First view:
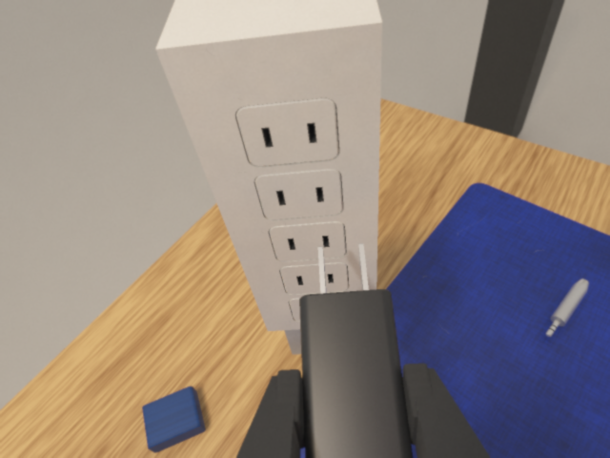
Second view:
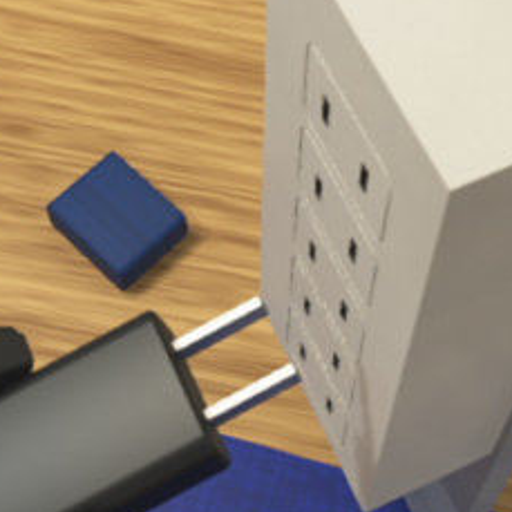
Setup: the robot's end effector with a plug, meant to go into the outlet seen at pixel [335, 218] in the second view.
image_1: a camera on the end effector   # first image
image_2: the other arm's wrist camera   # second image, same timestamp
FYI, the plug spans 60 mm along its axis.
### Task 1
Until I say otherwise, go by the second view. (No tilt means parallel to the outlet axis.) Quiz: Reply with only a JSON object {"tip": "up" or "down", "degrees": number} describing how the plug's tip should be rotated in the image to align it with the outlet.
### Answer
{"tip": "down", "degrees": 5.1}
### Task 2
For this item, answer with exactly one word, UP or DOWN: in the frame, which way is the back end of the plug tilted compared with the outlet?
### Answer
DOWN
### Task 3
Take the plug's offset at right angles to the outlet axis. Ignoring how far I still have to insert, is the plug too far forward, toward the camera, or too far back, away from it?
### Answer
It's too far back.
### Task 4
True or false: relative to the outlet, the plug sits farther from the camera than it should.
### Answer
True
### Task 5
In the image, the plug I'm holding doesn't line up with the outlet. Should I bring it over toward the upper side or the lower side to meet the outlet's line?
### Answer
upper
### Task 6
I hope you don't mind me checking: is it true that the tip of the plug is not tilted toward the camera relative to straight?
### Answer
No
